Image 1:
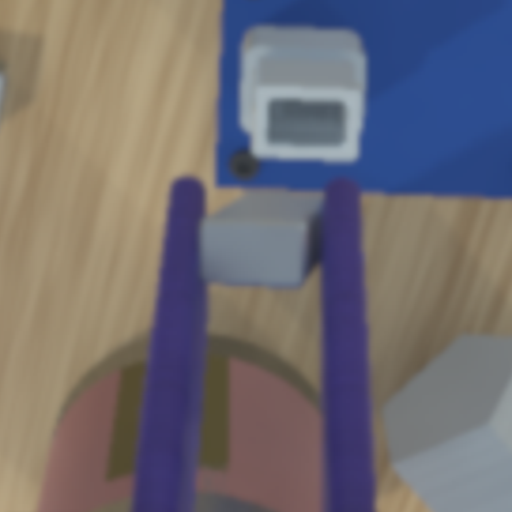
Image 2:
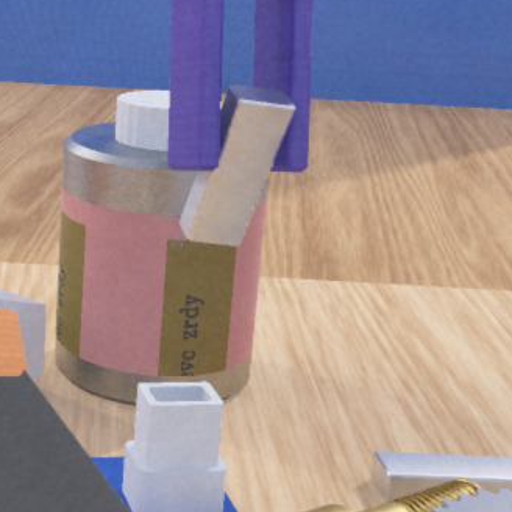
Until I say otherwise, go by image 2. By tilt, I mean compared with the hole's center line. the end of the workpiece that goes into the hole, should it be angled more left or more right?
right
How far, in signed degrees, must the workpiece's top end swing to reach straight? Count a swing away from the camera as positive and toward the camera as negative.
+13°
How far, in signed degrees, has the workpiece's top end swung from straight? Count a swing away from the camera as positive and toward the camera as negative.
-13°
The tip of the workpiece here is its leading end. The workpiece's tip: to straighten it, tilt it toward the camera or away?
Toward, by 13°.
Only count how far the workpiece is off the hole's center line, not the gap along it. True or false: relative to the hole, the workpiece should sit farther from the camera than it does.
False
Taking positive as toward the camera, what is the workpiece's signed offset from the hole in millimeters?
-2.3 mm
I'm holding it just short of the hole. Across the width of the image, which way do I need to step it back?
To the left.
